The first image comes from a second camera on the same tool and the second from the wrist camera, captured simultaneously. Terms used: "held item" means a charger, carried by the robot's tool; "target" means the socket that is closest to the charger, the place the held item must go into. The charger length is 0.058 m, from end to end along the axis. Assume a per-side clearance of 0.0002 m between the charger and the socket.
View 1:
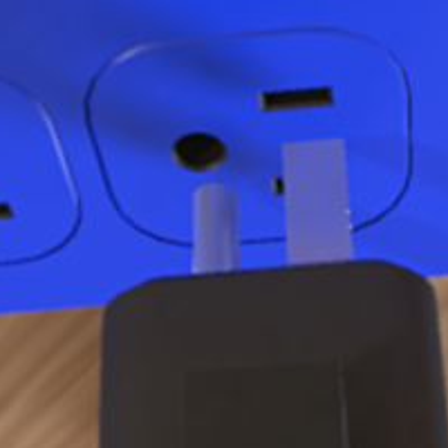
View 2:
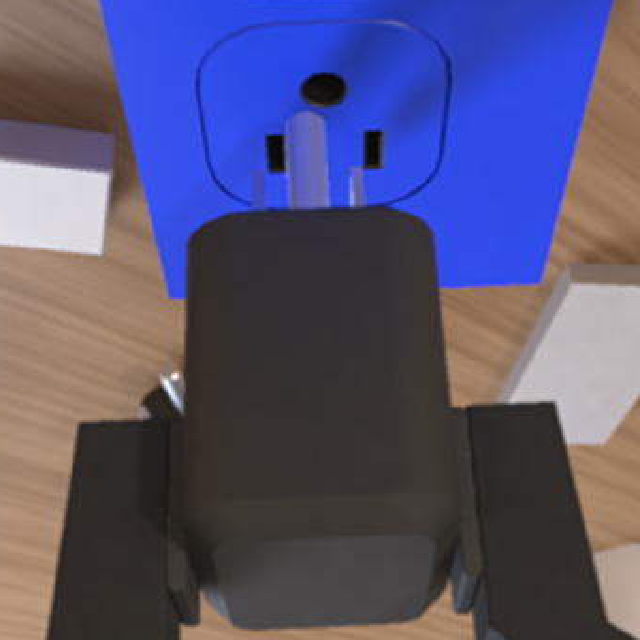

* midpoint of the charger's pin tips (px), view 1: [270, 189]
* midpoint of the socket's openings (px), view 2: [324, 124]
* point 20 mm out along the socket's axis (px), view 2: [331, 251]
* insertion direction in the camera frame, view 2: [-0.05, -0.89, 0.44]
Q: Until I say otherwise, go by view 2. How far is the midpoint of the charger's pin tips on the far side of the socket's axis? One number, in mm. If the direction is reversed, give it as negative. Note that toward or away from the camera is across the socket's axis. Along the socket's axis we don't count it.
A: +1
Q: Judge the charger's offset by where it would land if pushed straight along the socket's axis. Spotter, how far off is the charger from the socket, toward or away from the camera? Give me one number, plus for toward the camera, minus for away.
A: -1 mm
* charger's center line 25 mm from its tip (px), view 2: [313, 320]
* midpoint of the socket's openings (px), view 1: [253, 147]
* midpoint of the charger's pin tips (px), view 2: [306, 155]
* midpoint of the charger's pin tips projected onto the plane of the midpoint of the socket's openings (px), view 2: [305, 133]
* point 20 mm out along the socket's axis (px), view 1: [258, 299]
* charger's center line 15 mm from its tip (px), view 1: [274, 303]
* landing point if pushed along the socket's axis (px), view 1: [268, 162]
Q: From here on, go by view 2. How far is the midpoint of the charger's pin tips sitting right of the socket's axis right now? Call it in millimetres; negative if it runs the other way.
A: -2
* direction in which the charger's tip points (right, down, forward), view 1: [-0.05, -0.89, 0.44]
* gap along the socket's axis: 4 mm
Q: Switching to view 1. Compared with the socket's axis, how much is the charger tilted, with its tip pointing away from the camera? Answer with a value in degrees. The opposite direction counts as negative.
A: 0
